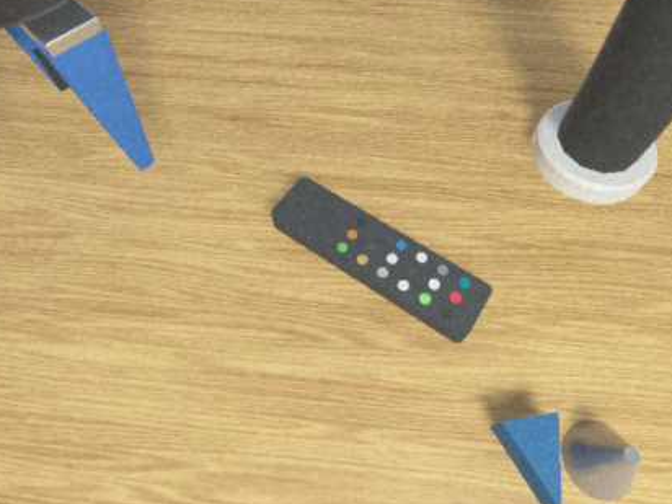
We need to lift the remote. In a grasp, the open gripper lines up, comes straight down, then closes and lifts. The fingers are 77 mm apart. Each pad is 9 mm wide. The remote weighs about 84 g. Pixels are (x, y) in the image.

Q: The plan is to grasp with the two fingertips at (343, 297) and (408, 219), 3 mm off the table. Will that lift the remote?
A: Yes.
